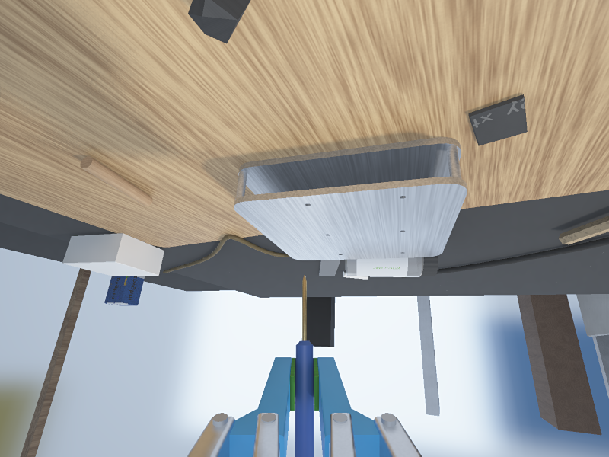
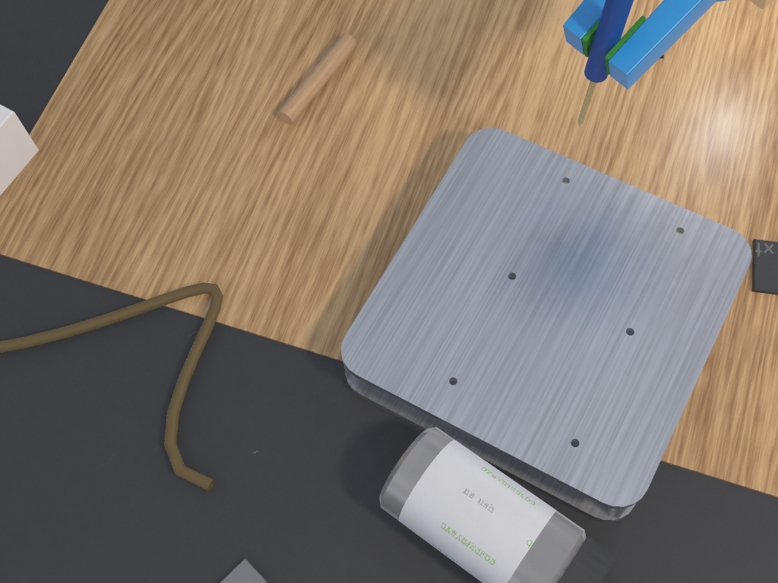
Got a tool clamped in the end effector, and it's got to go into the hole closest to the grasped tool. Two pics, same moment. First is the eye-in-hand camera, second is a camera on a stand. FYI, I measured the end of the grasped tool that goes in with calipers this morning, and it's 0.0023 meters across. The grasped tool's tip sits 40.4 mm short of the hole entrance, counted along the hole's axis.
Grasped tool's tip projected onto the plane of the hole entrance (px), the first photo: x=308, y=204
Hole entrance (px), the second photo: x=566, y=180
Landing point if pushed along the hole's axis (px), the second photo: x=565, y=180

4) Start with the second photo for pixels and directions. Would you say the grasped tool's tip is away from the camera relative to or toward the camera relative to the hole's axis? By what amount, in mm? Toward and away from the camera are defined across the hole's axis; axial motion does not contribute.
Toward, 0.2 mm
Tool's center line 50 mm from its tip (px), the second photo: x=605, y=45
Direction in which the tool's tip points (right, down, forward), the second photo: [0.00, 0.40, 0.92]
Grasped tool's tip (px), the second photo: x=578, y=125
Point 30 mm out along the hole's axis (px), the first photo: x=305, y=255

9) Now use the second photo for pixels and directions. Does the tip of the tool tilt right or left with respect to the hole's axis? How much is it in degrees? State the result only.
Left, 2.6°

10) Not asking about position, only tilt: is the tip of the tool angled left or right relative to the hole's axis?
Left
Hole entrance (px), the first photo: x=307, y=204
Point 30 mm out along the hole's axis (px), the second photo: x=575, y=140
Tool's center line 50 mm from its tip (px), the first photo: x=304, y=381
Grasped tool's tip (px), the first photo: x=304, y=274

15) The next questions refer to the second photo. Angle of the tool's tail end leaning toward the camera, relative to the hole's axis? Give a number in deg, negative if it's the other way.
1.4

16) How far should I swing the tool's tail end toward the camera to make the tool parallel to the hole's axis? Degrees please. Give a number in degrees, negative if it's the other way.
-1.4
